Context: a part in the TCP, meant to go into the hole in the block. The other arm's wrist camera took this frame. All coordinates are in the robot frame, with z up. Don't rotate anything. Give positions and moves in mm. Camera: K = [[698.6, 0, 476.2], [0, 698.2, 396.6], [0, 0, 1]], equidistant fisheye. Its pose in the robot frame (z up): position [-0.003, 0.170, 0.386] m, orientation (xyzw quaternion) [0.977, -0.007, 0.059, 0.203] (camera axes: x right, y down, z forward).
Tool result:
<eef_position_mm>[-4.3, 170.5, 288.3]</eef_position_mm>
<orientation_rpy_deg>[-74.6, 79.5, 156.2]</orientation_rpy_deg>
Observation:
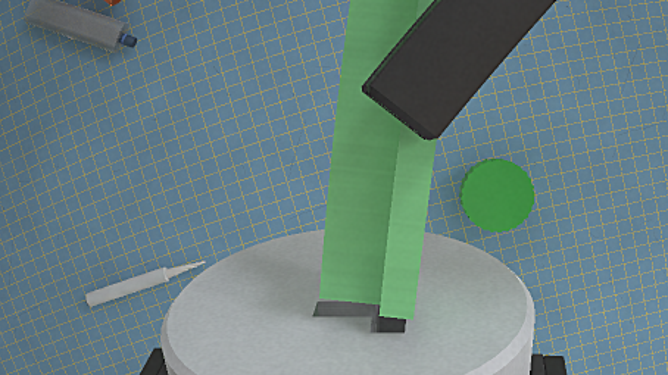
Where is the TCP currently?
[-4.3, 170.5, 288.3]
